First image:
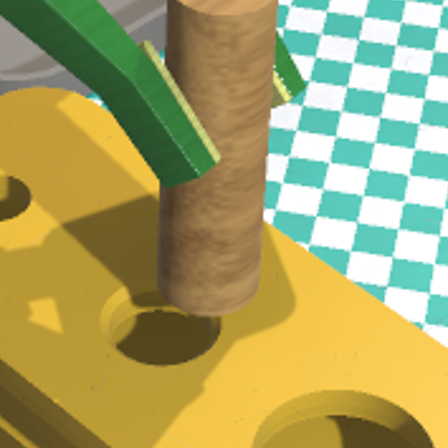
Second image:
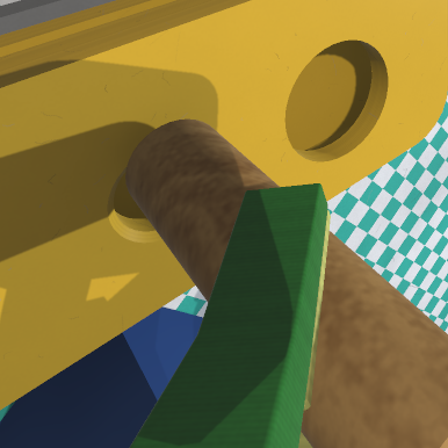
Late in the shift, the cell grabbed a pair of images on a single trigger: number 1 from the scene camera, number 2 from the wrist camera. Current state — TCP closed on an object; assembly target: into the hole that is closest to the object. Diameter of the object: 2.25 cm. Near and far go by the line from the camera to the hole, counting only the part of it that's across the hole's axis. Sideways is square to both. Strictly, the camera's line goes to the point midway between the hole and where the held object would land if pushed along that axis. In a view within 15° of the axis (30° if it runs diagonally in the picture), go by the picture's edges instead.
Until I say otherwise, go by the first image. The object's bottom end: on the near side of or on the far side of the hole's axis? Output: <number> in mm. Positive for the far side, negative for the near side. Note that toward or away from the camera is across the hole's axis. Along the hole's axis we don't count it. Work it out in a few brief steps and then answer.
The first image: tip at (207, 279), hole at (161, 321)
The second image: tip at (177, 165), hole at (165, 193)
Let g be the gap along the axis, d the offset away from the first image's camera, and s the offset to the right in the first image
s ≈ 9.8 mm
In the first image it looks 9.3 mm out along the axis: 0.71 g + 0.71 d - 0.01 s = 9.3
In the second image it looks -3.5 mm out along the axis: 0.63 g - 0.68 d - 0.38 s = -3.5
Solving: g = 7.0 mm, d = 6.2 mm
Final answer: +6.2
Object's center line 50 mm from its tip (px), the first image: (217, 105)
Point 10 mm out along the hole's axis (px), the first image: (162, 287)
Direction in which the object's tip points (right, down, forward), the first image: [-0.05, 0.84, 0.55]
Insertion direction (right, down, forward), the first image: [-0.05, 0.84, 0.55]
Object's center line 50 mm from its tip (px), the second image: (304, 303)
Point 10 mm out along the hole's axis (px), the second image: (183, 214)
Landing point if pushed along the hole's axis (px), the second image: (164, 151)
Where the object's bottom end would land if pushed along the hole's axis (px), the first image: (206, 302)
